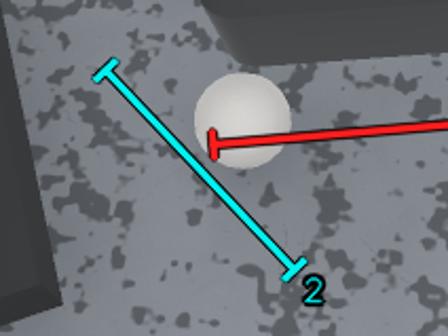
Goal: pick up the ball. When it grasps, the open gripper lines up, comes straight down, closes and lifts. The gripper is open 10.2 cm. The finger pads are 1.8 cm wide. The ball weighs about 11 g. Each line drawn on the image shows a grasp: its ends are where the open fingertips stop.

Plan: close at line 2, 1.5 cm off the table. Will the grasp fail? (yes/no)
yes
